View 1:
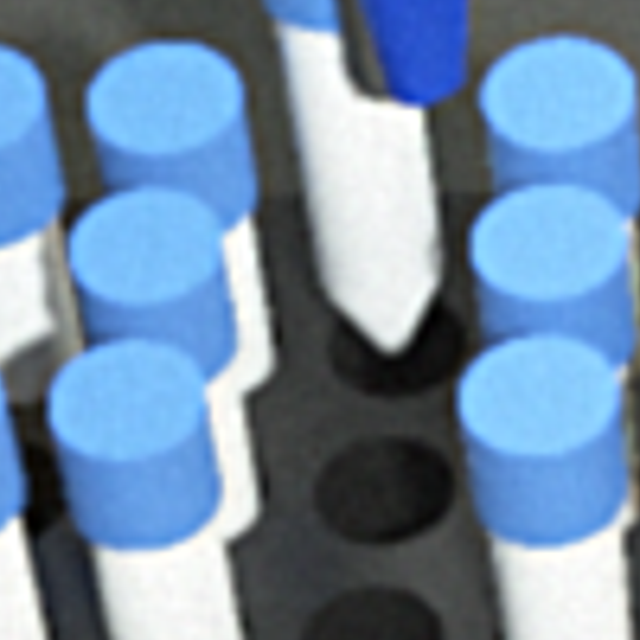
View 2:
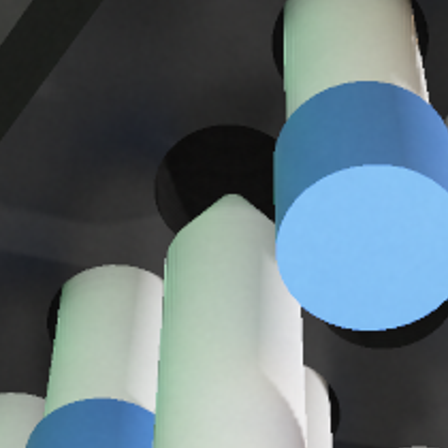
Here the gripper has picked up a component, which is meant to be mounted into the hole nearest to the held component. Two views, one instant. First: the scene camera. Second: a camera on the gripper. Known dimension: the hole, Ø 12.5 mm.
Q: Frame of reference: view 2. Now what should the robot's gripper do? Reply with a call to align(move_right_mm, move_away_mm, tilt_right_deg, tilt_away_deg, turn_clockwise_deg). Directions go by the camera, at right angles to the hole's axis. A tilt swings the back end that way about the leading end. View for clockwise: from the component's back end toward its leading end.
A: align(-0.4, -0.6, 0, 0, 0)
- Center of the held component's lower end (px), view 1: (391, 337)
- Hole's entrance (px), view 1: (397, 345)
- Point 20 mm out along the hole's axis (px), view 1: (375, 193)
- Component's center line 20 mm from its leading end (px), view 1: (368, 185)
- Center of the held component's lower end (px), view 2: (232, 208)
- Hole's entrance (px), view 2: (228, 190)
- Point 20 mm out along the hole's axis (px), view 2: (226, 321)
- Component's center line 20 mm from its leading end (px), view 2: (230, 342)
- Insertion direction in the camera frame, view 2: [0.03, -0.55, 0.84]
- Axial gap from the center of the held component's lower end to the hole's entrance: 2 mm
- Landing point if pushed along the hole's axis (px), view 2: (232, 197)
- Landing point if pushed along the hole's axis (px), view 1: (393, 350)
